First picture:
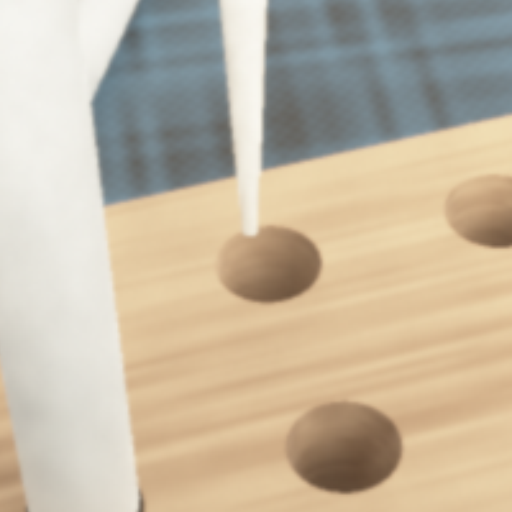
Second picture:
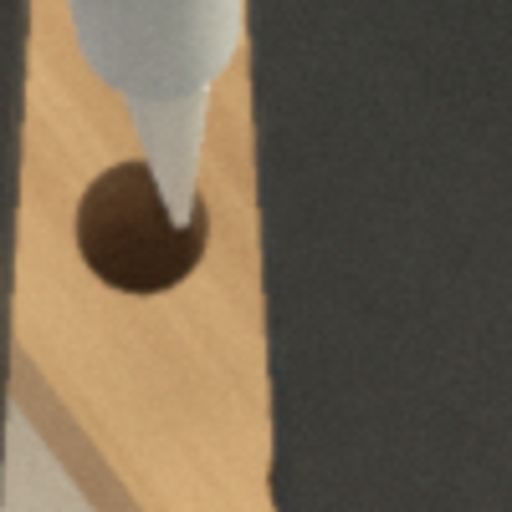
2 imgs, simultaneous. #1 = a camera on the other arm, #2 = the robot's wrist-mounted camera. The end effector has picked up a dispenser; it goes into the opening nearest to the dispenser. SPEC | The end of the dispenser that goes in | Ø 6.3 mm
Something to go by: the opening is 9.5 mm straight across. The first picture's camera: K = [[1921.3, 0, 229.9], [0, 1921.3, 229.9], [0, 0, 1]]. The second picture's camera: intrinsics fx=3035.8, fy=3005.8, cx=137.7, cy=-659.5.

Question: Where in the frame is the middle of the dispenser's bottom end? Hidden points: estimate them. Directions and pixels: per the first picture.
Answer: (249, 230)

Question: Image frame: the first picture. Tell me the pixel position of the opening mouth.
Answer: (268, 263)

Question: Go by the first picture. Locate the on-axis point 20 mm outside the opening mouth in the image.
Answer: (261, 92)

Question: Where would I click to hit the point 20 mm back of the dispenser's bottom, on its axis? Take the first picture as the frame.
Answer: (244, 44)

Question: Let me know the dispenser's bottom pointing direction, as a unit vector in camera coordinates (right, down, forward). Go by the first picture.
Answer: [0.03, 0.73, 0.69]

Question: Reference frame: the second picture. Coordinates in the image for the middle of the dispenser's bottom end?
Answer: (180, 216)

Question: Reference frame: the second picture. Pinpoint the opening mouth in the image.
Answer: (142, 226)

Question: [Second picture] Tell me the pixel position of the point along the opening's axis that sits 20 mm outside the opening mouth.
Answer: (142, 169)

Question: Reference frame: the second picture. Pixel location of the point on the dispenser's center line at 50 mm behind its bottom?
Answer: (160, 41)

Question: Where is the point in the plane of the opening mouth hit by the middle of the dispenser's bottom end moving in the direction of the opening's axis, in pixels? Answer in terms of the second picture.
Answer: (179, 233)

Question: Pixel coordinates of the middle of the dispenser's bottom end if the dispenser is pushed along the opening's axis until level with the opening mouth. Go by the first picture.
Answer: (252, 282)

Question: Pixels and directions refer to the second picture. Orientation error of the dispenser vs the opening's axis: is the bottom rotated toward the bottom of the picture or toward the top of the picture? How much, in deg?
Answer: 0°

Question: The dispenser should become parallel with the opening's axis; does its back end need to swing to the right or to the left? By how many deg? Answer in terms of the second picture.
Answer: Right, 2°

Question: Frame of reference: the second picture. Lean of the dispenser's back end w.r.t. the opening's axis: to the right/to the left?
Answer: Left
